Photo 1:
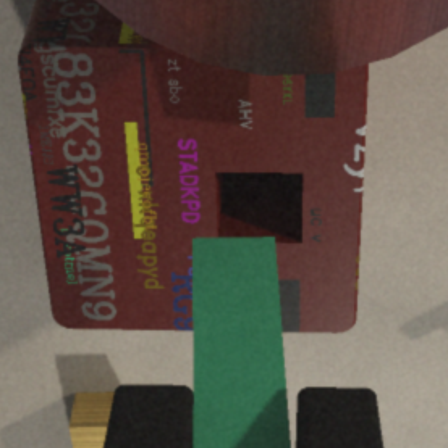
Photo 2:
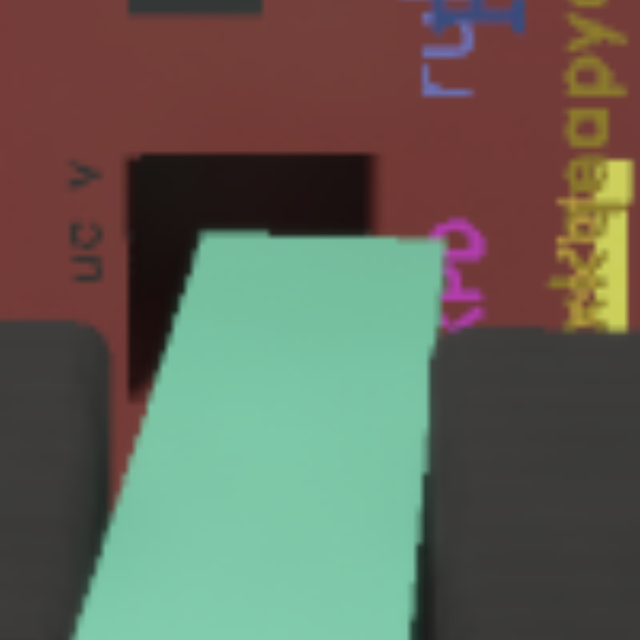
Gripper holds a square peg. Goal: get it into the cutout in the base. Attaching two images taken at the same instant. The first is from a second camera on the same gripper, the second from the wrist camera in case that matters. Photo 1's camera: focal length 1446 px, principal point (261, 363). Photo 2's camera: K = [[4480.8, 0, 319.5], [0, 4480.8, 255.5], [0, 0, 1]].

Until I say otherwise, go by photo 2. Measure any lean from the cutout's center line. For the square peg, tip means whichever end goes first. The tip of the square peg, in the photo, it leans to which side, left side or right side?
right
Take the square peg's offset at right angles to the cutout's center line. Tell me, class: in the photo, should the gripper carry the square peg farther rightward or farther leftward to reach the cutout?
It should carry it farther leftward.
